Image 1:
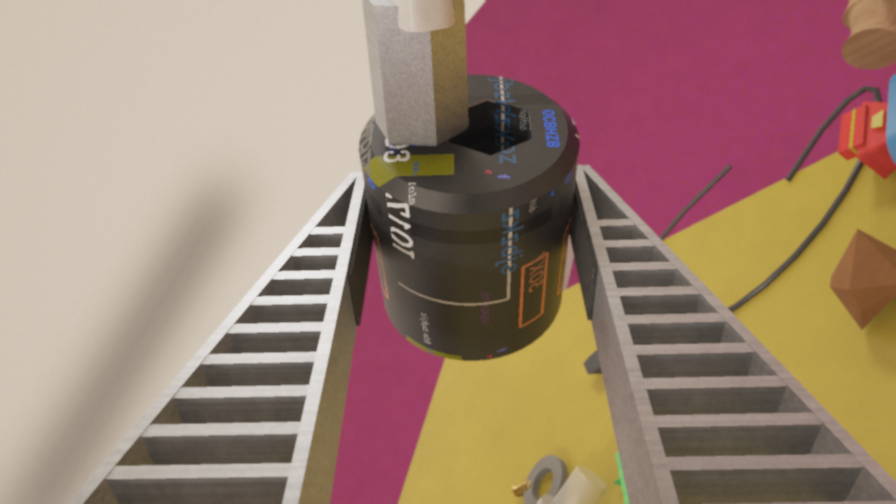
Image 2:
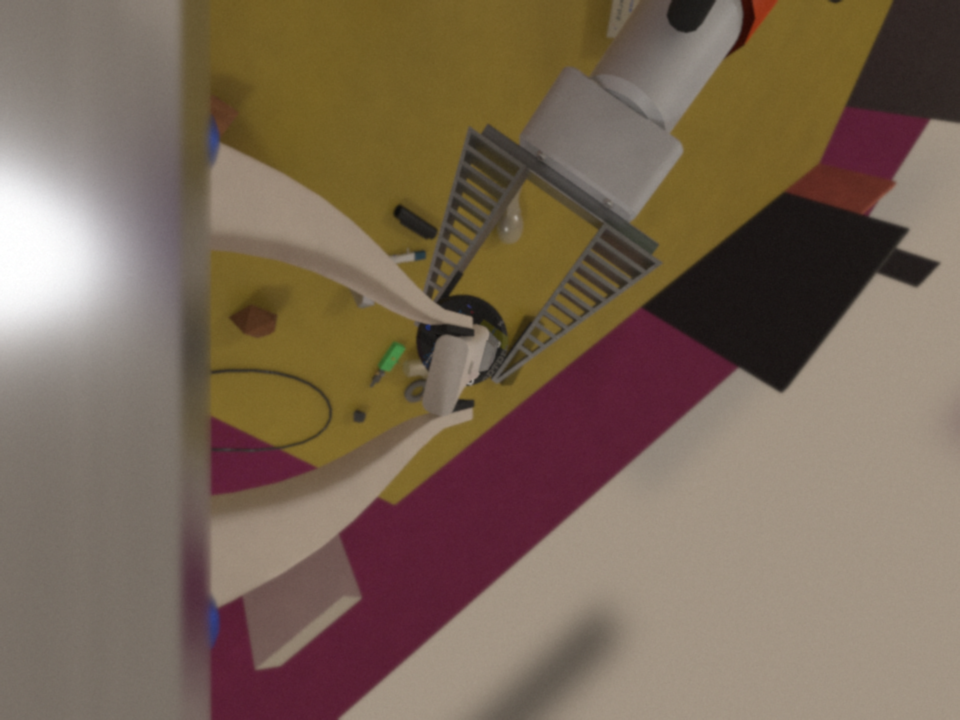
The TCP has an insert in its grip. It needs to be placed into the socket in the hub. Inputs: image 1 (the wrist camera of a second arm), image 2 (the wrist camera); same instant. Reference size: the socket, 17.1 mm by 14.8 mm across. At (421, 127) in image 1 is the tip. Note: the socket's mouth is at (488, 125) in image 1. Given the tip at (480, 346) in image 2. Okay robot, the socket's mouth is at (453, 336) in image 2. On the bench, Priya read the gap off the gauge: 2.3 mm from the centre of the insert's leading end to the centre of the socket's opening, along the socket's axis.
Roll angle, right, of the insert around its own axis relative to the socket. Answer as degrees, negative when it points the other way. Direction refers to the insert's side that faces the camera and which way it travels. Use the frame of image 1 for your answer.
20
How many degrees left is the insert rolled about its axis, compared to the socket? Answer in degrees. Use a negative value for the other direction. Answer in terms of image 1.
-20
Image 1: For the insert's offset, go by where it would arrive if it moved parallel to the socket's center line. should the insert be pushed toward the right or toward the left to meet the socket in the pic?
toward the right
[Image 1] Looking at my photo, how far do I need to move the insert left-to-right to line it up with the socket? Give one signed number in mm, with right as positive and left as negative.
+11.9 mm
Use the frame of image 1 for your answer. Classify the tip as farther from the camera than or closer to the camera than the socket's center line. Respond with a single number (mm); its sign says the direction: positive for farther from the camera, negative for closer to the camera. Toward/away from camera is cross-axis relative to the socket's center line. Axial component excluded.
-2.8
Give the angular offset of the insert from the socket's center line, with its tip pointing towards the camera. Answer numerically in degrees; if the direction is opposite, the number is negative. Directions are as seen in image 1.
11
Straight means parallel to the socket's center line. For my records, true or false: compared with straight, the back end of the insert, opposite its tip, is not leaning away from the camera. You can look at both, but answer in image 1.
False
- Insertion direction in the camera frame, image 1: [0.04, 0.69, 0.72]
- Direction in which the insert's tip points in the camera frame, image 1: [0.05, 0.82, 0.57]
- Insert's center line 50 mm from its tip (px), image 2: (456, 366)
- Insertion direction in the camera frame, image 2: [0.01, 0.00, 1.00]
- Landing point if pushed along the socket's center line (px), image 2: (480, 346)
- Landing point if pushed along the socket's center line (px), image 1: (422, 138)
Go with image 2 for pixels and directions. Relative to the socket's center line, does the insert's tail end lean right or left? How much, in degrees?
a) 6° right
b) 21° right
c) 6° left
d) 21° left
c
